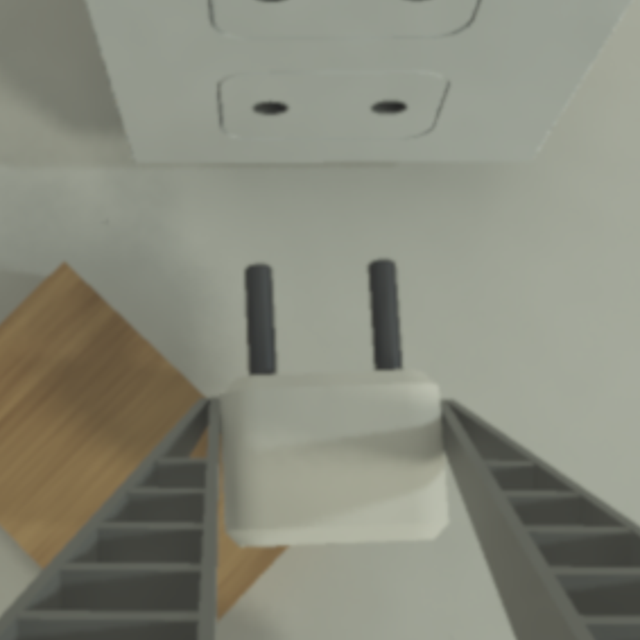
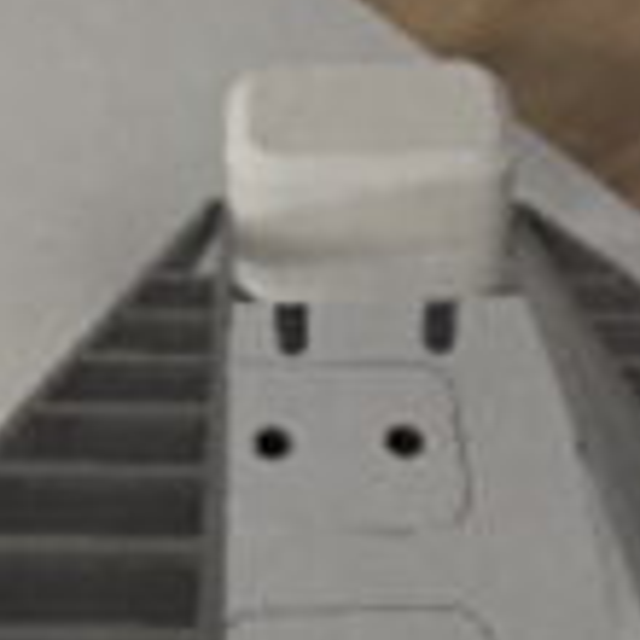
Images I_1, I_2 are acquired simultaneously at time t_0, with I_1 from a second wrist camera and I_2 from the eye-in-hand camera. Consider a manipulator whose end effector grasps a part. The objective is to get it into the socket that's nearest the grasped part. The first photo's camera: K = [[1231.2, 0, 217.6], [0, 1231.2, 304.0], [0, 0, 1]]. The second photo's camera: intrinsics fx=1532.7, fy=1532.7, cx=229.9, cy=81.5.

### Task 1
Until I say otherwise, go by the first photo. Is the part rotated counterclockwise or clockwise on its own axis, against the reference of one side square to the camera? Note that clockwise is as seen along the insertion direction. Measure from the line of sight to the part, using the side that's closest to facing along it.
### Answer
Clockwise

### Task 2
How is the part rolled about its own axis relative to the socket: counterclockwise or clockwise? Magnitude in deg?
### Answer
2 degrees clockwise

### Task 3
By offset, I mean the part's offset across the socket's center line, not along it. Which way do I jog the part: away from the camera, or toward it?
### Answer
away

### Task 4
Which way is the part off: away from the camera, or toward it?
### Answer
toward

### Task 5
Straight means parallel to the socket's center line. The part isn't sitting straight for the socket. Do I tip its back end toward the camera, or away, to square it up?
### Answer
Toward

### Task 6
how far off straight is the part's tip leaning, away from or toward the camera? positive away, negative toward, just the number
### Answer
-2°

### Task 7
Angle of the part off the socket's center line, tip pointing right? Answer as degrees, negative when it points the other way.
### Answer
-2

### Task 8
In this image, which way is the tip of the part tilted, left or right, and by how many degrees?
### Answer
Left, 2 degrees

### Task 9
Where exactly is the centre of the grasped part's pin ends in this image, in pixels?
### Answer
(319, 263)

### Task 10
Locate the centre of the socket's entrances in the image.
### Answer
(329, 107)

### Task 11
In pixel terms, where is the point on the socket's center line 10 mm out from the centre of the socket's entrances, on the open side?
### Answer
(330, 167)

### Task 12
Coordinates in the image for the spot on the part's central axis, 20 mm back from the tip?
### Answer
(326, 393)

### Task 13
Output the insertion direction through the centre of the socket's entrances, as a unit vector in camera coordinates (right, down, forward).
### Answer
[0.01, -0.97, 0.22]

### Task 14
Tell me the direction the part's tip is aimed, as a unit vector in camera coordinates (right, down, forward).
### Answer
[-0.04, -0.98, 0.20]

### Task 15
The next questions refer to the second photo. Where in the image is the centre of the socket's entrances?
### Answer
(338, 442)

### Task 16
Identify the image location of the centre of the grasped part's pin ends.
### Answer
(365, 344)

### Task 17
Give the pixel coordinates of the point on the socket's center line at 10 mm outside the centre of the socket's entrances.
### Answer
(342, 401)

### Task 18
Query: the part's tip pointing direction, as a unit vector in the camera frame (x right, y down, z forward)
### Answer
[0.04, 0.75, 0.66]

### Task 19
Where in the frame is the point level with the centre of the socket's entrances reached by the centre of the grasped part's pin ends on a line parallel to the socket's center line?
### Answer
(353, 458)

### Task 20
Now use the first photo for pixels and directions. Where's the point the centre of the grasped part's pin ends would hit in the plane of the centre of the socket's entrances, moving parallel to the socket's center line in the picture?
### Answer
(318, 101)

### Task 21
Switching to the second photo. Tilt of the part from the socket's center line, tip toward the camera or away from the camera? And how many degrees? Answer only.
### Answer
1 degree toward
